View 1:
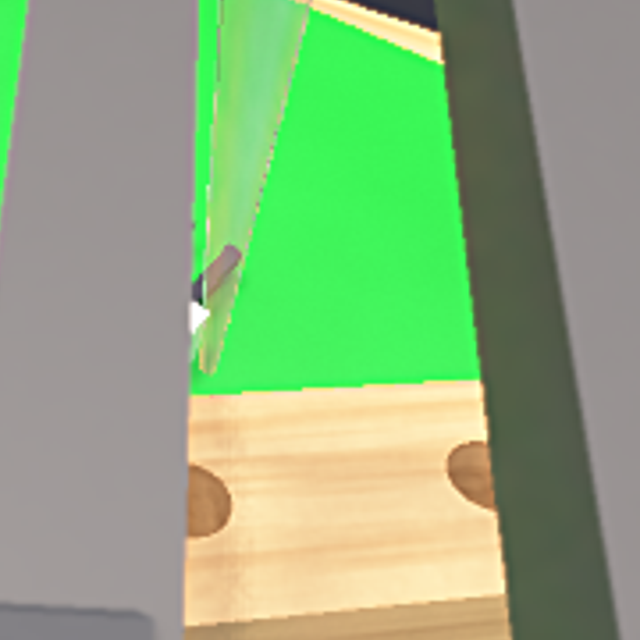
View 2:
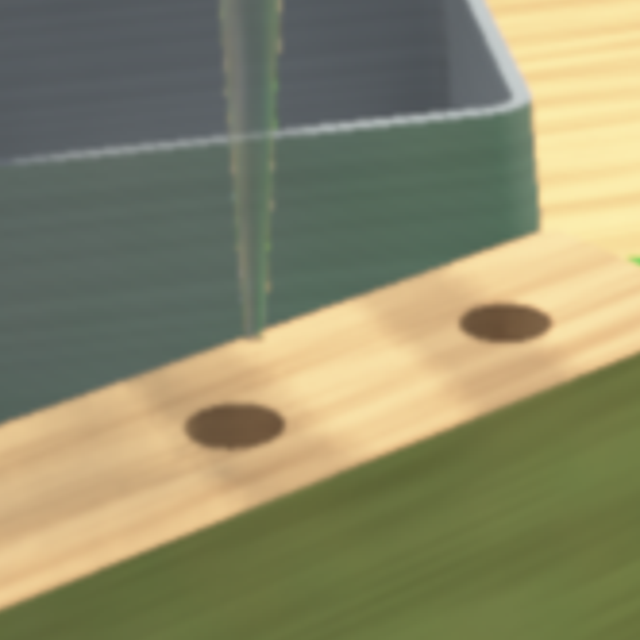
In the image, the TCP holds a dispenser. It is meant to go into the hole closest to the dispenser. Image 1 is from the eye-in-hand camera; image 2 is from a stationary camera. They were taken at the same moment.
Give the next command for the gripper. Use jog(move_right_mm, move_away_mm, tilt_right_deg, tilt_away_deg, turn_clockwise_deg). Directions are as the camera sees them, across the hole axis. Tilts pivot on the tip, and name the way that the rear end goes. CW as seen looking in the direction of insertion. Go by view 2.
jog(-1.8, 4.8, -1, -12, 0)
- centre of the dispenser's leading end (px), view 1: (207,366)
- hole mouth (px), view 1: (185,499)
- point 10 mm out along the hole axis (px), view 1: (209,409)
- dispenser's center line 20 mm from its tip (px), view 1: (233,205)
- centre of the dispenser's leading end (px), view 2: (254,339)
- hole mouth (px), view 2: (234,425)
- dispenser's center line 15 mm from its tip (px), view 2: (252,142)
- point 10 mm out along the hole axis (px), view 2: (229,309)
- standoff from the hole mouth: 9.7 mm
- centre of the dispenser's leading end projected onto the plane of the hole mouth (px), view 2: (259,453)
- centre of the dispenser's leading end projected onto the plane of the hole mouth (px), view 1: (185,452)
